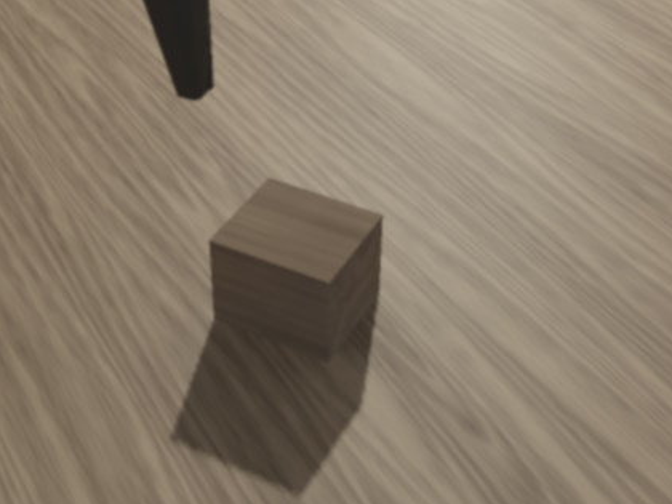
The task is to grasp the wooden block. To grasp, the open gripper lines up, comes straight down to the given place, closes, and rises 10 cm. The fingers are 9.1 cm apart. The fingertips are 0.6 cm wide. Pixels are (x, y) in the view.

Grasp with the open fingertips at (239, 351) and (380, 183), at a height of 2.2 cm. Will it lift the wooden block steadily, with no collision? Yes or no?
Yes
